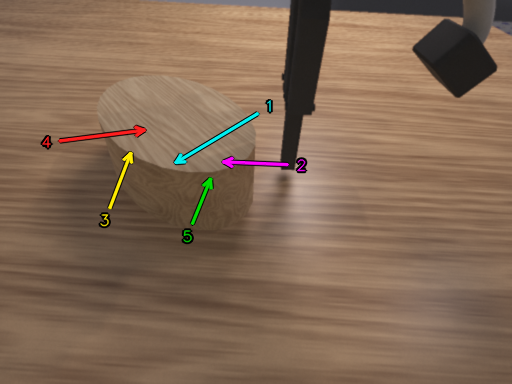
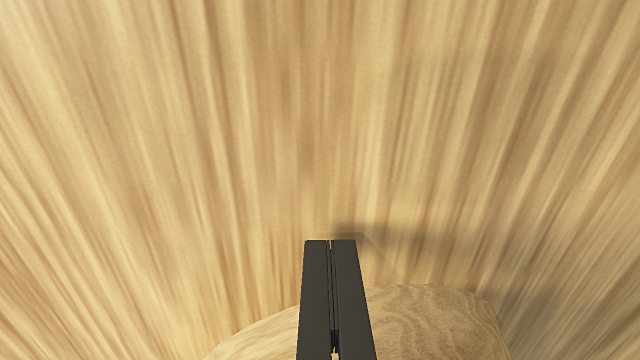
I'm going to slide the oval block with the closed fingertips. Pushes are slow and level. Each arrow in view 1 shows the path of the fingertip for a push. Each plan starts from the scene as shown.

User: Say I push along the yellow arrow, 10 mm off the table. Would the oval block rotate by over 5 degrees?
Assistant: Yes.

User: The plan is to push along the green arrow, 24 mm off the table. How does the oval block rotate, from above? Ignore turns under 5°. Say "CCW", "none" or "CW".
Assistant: CCW
